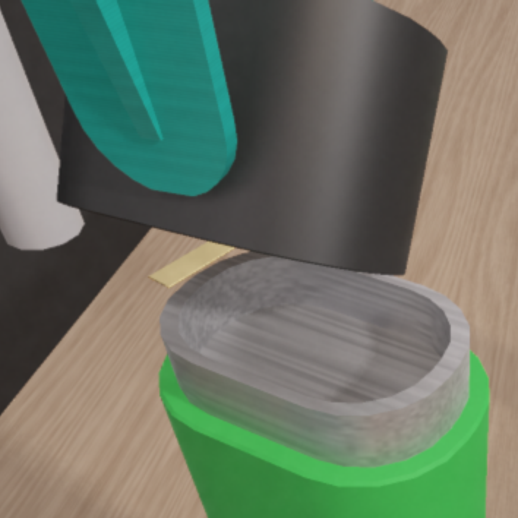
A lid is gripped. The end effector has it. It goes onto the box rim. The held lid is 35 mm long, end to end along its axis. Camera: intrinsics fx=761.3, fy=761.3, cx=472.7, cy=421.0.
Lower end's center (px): (236, 238)
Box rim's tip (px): (313, 321)
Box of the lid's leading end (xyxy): [56, 200, 403, 276]
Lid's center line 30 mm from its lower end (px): (263, 43)
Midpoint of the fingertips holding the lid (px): (257, 107)
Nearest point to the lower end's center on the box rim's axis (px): (303, 264)
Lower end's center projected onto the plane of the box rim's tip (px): (250, 294)
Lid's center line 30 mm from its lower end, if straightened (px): (189, 45)
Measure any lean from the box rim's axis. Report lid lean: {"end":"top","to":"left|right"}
{"end":"top","to":"right"}
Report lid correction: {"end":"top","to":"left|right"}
{"end":"top","to":"left"}
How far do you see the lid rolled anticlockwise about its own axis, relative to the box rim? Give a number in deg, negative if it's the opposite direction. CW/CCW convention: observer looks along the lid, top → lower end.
3.6
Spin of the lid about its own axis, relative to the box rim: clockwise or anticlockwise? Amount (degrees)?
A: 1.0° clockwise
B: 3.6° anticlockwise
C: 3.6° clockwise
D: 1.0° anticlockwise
B
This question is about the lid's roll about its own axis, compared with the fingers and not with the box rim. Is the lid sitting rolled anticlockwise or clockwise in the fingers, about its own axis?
Clockwise
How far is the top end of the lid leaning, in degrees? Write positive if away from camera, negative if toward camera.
+28.0°
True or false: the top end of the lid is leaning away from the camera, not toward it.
True
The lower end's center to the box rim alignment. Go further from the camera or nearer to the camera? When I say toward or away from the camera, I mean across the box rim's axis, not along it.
Nearer
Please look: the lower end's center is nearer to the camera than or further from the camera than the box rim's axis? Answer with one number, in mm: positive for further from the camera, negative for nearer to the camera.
11
